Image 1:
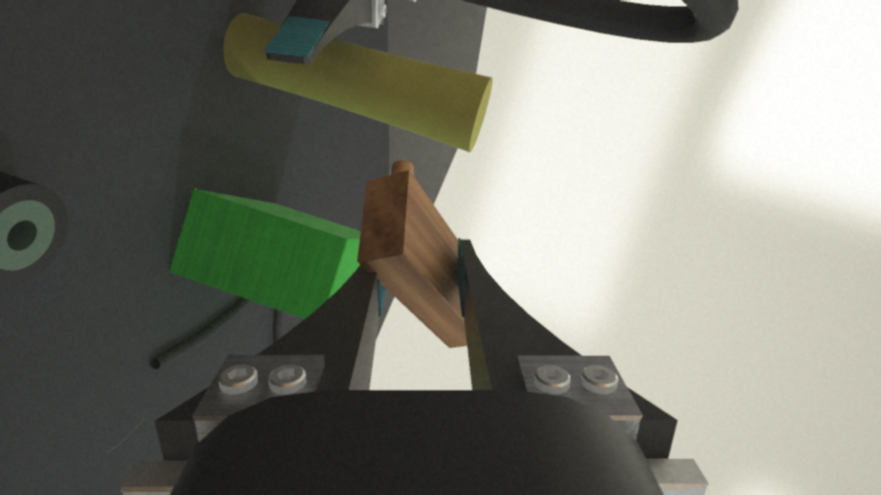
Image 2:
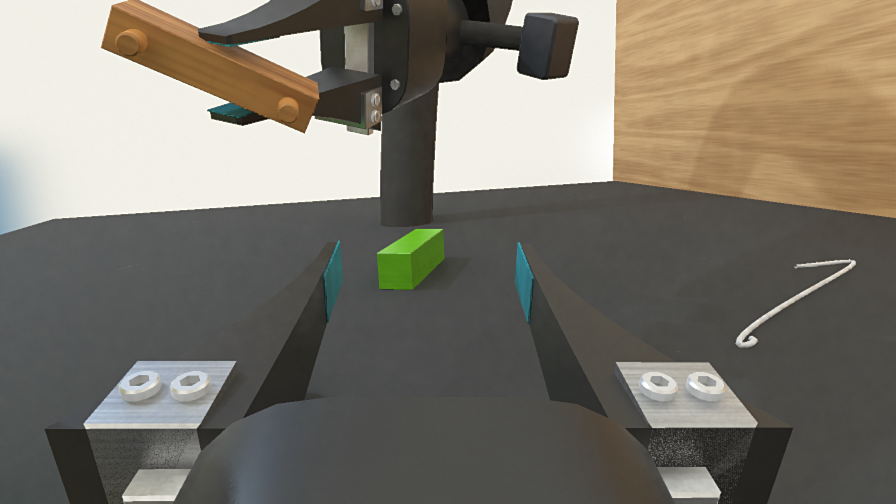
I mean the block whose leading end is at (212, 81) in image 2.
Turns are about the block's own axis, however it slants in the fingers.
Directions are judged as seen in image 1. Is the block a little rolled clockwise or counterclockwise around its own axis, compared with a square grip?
counterclockwise
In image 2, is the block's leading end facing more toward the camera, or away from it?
toward
